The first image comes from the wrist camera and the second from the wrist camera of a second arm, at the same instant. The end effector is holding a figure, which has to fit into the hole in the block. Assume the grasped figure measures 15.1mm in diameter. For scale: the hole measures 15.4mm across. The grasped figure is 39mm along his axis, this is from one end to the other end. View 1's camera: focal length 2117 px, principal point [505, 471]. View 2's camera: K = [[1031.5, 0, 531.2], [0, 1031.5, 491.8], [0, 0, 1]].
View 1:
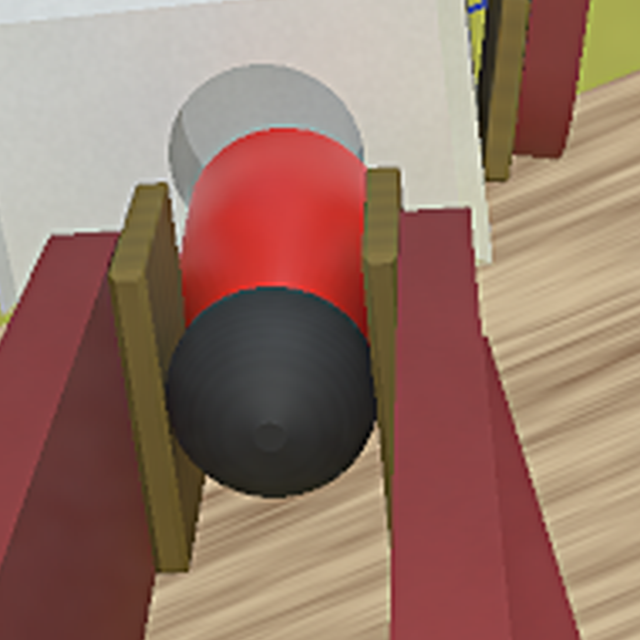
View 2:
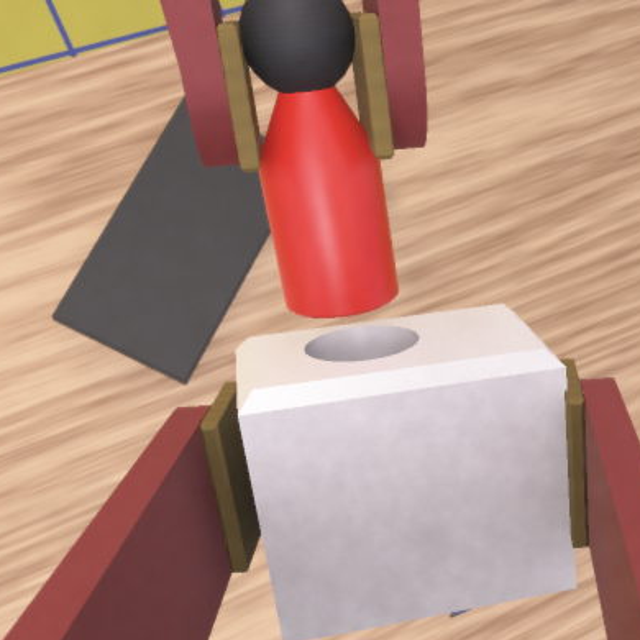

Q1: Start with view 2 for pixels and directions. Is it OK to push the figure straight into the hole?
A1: No. Tilt the figure's back end 3 degrees away from the viewer, pivoting on its leading end. Move the figure 1.7 mm to the right and 3.2 mm toward the viewer. Then guide it straight in.
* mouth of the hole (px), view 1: [266, 158]
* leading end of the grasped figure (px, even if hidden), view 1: [287, 220]
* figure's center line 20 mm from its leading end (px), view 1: [279, 317]
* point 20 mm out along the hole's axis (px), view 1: [249, 258]
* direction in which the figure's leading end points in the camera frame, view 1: [-0.07, -0.44, 0.90]
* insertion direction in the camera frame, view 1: [-0.04, -0.48, 0.88]
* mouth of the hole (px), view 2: [362, 342]
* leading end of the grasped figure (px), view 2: [343, 300]
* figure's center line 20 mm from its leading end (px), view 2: [316, 146]
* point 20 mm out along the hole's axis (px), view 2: [340, 189]
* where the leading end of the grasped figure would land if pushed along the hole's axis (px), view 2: [348, 337]
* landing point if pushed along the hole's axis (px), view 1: [290, 196]
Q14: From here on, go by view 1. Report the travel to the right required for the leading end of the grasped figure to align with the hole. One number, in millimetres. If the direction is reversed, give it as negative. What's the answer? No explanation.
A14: -2.3
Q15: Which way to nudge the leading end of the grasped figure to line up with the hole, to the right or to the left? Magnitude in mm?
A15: 2.3 mm left
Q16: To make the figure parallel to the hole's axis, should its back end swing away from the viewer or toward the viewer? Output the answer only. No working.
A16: away
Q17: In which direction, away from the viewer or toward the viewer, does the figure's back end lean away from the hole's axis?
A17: toward
